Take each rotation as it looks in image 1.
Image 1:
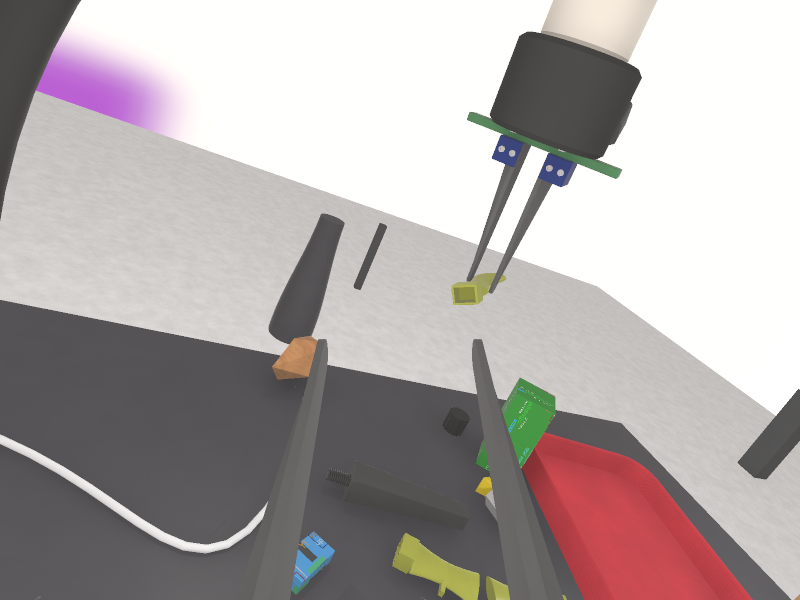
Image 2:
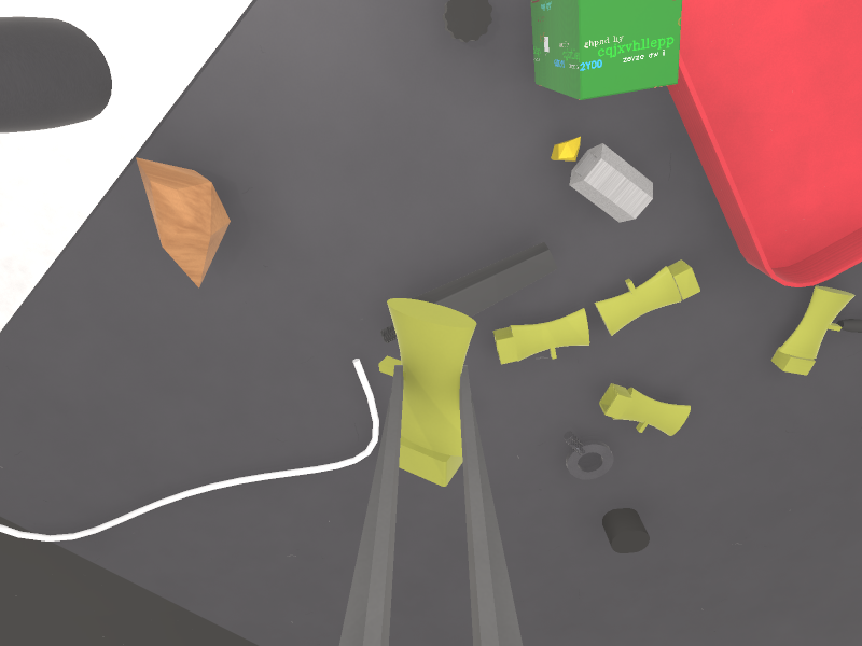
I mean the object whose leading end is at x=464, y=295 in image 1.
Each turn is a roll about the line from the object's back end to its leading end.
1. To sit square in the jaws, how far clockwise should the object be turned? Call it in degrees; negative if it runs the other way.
29
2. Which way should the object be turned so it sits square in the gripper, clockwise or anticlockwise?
Clockwise
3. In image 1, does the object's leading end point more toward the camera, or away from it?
Toward
